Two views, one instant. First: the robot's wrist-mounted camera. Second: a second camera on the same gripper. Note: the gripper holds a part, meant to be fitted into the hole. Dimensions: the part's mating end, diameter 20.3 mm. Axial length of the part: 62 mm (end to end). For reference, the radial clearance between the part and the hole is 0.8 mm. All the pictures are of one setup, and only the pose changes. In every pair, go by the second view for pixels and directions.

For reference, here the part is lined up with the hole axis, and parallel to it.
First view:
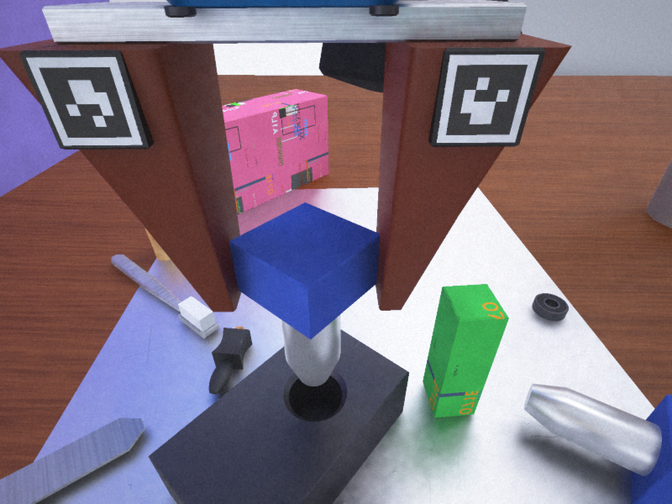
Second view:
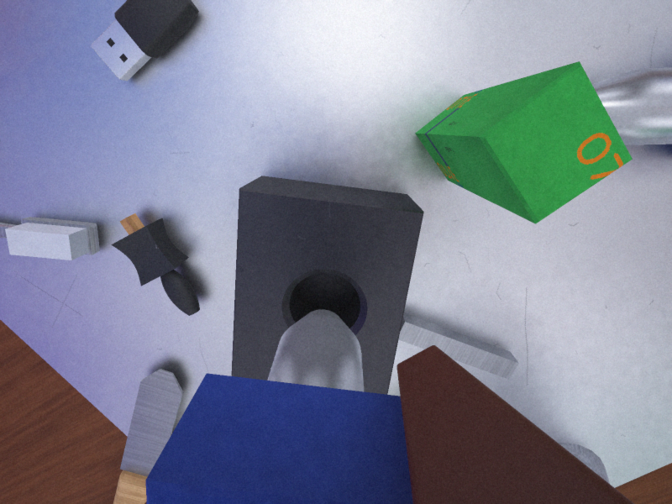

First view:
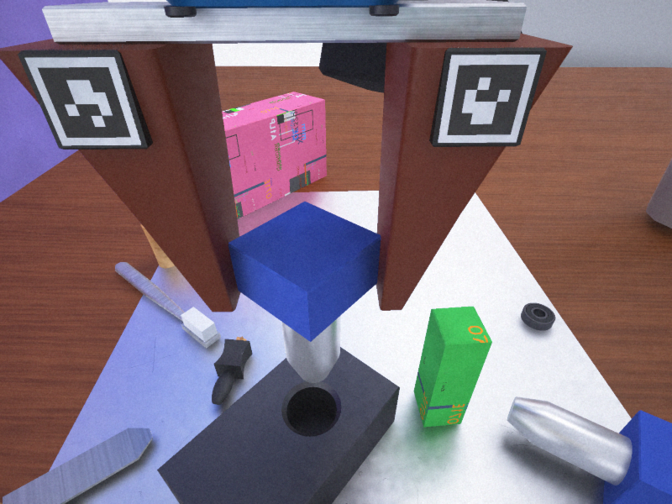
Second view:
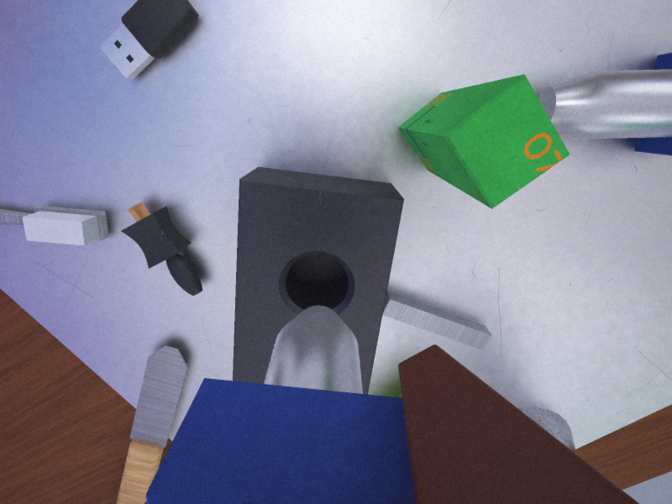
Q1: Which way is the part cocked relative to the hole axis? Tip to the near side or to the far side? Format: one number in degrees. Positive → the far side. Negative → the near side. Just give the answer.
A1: 0
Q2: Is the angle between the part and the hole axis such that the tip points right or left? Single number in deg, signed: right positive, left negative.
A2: 0
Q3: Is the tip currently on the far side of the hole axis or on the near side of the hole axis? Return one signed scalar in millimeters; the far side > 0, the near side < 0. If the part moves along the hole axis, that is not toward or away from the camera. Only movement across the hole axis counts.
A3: -1
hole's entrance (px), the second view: (316, 286)
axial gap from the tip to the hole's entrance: 27 mm
